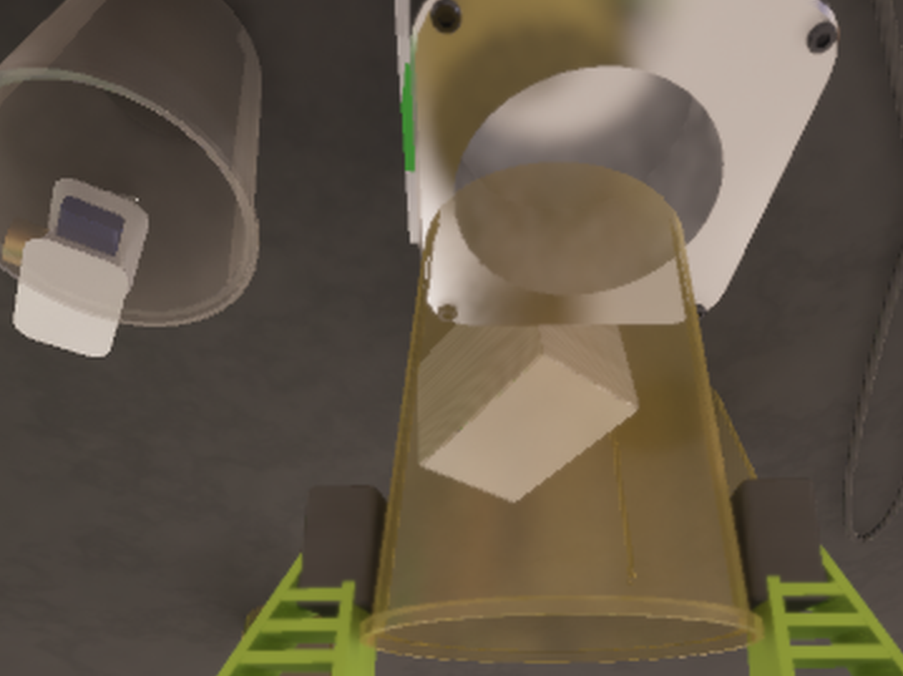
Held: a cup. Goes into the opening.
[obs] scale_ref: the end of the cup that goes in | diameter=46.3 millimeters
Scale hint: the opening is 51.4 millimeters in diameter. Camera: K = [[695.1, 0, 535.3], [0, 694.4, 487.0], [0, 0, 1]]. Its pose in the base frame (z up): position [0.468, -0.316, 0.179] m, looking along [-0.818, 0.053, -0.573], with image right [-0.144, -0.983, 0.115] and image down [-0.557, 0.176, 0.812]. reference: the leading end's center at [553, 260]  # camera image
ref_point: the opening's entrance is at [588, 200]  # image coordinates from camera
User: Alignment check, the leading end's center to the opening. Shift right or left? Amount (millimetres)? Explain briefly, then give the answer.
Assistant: Leading end at [553, 260], opening at [588, 200]
Gap along the axis ≈ 15.2 mm
Pushed straight in, it lands at [544, 201]
Its miss has a component of 43.1 px left
Scale that way ≈ 5.28 px/mm
Offset = 43.1 / 5.28 = 8.2 mm
So: Right, 8.2 mm

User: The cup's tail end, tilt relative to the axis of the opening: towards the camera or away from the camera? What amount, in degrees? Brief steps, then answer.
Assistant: If it were straight, the cup would be seen about 45° from end-on
It's seen about 53° from end-on
Its tail end leans 53 - 45 = 8° away from the camera, so its leading end points towards the camera
So: Away, 8°

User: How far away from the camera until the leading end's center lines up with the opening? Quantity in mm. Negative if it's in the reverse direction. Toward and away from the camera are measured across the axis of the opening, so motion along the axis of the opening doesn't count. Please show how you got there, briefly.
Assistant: Leading end at [553, 260], opening at [588, 200]
Gap along the axis ≈ 15.2 mm
Pushed straight in, it lands at [544, 201]
Its miss has a component of 7.9 px towards the camera
Scale that way ≈ 4.25 px/mm
Offset = 7.9 / 4.25 = 1.9 mm
So: 1.9

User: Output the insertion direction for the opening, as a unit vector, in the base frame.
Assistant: [0.13, -0.03, -0.99]

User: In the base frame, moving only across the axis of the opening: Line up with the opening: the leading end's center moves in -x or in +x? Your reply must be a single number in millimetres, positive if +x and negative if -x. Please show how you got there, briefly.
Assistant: Move right ≈ 8.2 mm, along [0.05, -1.00, 0.04]
Move away from the camera ≈ 1.9 mm, along [-0.99, -0.05, -0.13]
x: 8.2 × 0.05 + 1.9 × -0.99 = -1.5 mm
So: -1.5

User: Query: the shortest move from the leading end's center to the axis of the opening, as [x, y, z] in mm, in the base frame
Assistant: [-1.5, -8.2, 0.1]

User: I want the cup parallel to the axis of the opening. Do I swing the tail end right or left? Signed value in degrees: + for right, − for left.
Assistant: 7

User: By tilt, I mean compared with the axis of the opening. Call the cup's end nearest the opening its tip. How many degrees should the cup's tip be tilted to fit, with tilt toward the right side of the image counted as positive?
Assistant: -7°

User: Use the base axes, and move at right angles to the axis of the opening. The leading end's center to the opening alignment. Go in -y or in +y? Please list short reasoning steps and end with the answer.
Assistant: Move right ≈ 8.2 mm, along [0.05, -1.00, 0.04]
Move away from the camera ≈ 1.9 mm, along [-0.99, -0.05, -0.13]
y: 8.2 × -1.0 + 1.9 × -0.05 = -8.3 mm
So: -y

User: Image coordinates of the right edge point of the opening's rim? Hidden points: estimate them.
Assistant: [723, 170]

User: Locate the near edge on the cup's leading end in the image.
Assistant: [529, 163]

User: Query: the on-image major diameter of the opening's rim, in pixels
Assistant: 276 px

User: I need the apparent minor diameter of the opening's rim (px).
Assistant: 220 px

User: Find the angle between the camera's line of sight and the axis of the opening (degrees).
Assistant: 41°

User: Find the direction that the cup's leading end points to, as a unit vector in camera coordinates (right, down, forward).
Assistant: [-0.01, -0.94, 0.33]

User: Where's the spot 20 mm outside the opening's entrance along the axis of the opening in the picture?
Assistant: [603, 278]

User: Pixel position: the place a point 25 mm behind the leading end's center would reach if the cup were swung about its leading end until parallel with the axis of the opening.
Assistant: [570, 372]
